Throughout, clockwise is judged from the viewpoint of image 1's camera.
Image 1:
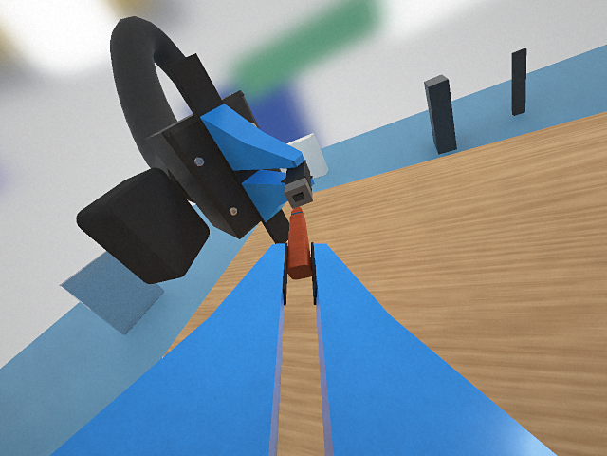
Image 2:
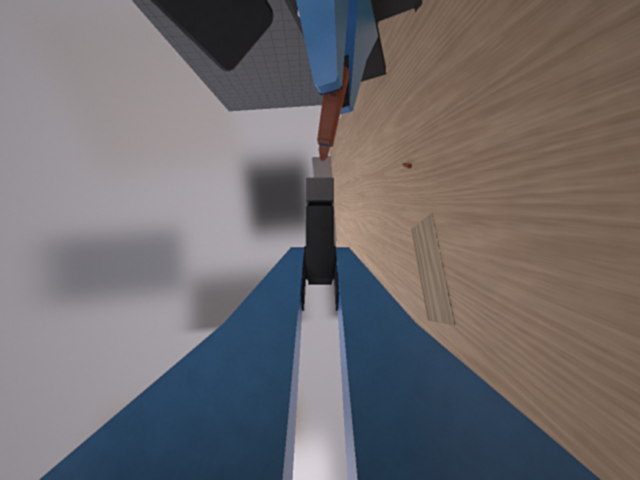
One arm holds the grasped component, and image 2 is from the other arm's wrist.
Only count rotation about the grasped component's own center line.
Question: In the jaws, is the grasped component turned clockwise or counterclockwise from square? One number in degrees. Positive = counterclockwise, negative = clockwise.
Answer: 18
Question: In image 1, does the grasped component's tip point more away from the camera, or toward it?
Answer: away
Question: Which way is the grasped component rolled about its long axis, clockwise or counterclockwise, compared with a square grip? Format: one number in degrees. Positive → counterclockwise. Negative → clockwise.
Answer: 18
